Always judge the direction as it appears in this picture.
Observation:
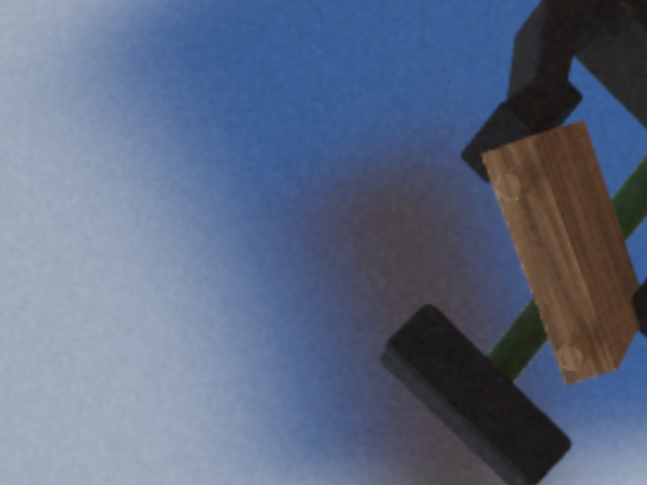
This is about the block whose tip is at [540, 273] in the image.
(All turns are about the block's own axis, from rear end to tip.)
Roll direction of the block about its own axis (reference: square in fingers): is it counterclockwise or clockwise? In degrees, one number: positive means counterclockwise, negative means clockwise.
-28
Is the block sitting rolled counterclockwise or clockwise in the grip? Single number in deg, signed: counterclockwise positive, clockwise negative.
-28
